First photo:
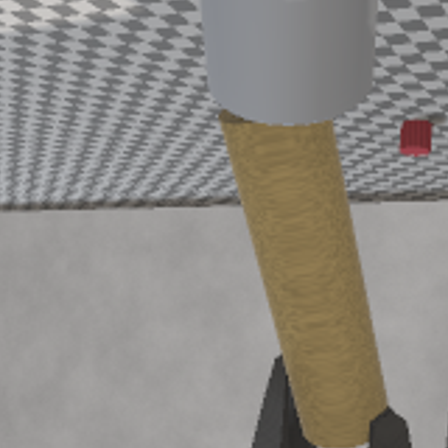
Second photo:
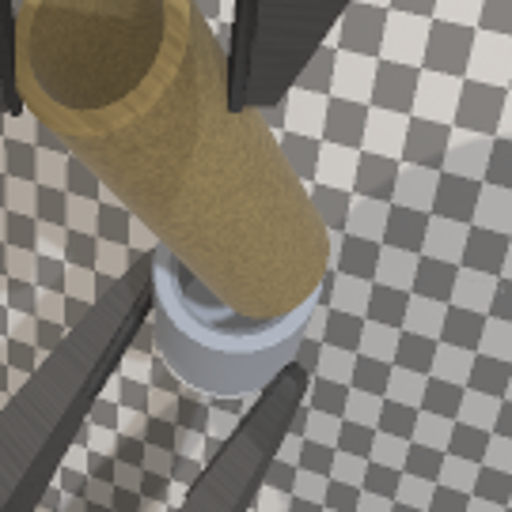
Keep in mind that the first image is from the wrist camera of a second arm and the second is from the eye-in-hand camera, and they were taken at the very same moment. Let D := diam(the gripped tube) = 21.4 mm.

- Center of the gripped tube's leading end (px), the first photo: [272, 103]
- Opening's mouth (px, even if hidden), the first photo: [290, 80]
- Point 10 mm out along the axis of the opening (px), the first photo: [291, 128]
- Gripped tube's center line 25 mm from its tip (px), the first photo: [300, 223]
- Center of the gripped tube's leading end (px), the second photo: [267, 255]
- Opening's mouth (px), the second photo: [238, 266]
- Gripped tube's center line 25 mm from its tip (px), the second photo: [227, 203]
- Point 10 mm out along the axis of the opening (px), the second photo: [243, 244]
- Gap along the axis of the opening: 6 mm
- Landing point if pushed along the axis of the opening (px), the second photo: [264, 269]
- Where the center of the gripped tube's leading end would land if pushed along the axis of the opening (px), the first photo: [271, 72]
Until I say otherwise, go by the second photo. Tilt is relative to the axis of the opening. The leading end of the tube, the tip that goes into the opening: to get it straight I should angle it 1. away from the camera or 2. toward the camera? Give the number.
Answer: 2
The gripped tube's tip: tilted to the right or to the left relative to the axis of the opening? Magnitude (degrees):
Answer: 19° right
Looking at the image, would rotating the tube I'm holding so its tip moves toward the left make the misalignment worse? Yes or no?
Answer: No
